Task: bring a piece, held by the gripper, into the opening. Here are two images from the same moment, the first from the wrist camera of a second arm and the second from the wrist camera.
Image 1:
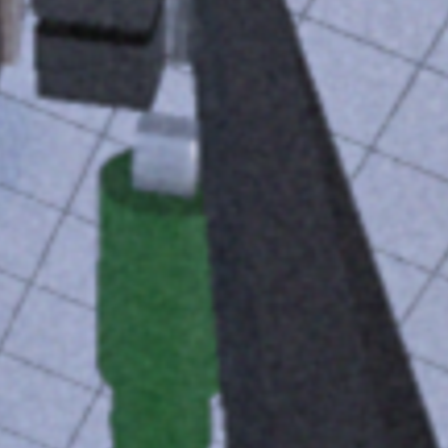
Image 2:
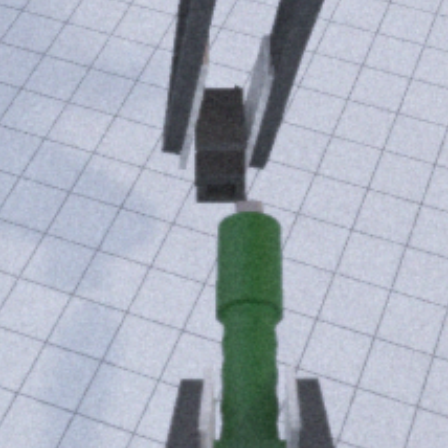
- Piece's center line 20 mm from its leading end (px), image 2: (249, 296)
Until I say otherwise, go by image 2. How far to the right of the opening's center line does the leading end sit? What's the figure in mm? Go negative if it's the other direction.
5
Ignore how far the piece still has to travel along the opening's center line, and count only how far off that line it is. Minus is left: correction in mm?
-5 mm
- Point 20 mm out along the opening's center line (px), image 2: (222, 282)
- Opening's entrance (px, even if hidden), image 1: (103, 79)
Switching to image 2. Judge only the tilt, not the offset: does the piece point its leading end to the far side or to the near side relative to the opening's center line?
Far side
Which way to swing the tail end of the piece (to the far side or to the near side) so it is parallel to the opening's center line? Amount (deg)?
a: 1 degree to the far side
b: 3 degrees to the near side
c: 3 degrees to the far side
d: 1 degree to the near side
c
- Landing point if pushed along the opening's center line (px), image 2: (248, 191)
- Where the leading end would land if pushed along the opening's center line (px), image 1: (167, 86)
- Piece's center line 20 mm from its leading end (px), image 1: (162, 331)
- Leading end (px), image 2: (249, 207)
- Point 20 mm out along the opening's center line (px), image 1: (110, 280)
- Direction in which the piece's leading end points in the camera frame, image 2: [0.00, -0.80, 0.61]
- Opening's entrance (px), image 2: (221, 190)
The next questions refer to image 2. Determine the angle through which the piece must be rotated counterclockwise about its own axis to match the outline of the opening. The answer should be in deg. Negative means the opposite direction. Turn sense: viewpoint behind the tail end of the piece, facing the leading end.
0
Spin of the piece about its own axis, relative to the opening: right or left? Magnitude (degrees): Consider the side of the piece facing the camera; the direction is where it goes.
0 degrees
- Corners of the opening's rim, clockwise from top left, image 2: (205, 184), (236, 183), (236, 197), (206, 198)
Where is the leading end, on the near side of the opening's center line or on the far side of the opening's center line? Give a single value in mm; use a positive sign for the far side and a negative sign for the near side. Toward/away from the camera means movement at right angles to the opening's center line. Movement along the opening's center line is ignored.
0
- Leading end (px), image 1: (167, 125)
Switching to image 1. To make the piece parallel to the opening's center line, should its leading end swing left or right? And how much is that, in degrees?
2 degrees left
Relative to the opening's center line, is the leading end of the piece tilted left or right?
Right
